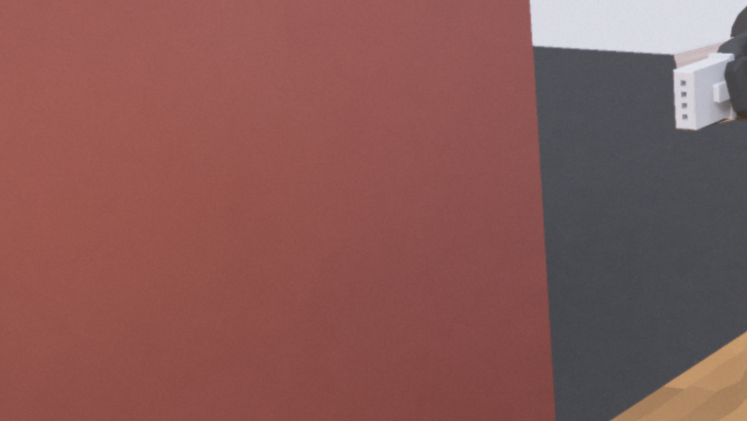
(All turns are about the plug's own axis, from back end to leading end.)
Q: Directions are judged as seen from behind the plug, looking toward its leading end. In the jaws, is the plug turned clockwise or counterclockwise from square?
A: Counterclockwise
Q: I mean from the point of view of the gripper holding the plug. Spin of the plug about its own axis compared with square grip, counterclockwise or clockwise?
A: Counterclockwise
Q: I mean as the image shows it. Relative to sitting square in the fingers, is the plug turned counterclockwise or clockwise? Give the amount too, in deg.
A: 15° clockwise
